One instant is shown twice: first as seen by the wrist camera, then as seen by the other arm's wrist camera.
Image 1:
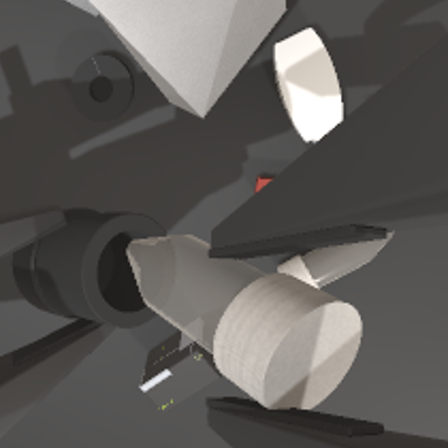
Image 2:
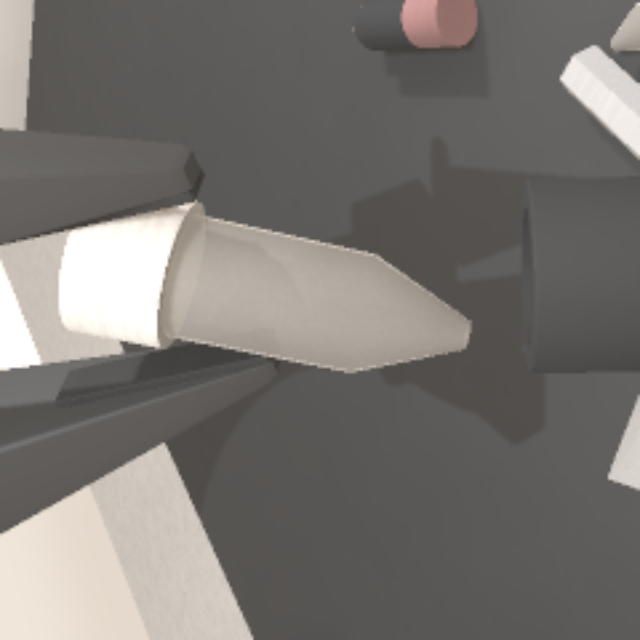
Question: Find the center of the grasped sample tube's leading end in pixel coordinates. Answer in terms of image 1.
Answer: (134, 248)
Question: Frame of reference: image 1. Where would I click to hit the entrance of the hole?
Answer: (131, 271)
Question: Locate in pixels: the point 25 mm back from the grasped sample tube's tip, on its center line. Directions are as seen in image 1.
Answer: (201, 290)
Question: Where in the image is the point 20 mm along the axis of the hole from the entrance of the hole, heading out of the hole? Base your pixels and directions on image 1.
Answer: (183, 279)
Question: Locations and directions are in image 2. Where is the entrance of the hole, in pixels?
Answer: (526, 276)
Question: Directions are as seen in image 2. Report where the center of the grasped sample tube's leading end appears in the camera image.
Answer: (467, 335)
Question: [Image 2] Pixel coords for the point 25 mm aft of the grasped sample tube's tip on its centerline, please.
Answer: (302, 300)
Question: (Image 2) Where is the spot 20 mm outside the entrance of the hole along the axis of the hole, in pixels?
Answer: (397, 279)
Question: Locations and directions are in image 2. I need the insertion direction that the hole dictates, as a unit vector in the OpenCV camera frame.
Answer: [1.00, -0.02, -0.02]
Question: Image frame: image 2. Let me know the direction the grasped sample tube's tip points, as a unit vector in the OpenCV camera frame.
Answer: [0.97, 0.22, 0.15]
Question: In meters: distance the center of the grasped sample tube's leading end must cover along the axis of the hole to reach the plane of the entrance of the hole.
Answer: 0.0094 m
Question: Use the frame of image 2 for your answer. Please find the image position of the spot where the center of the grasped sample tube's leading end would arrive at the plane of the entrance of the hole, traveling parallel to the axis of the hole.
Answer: (529, 333)
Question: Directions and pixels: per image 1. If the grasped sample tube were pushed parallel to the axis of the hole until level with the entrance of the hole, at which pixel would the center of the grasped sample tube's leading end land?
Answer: (112, 246)
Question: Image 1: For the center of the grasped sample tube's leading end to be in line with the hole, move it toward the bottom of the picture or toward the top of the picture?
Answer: Down
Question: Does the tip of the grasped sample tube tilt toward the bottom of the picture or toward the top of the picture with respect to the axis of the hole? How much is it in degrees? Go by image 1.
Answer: Up, 17°
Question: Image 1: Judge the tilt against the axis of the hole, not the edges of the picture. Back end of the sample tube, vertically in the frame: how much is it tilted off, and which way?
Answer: 17°, down
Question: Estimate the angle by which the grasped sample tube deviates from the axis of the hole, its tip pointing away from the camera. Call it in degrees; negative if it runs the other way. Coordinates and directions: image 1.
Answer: -1
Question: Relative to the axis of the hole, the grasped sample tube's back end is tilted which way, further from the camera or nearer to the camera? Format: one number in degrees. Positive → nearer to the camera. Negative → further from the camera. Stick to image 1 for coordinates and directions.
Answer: -1
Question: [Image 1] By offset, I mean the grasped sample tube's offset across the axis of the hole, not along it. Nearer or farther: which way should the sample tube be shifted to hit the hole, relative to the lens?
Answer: Farther
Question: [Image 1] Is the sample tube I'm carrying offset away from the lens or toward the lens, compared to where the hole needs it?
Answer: It's offset toward the lens.
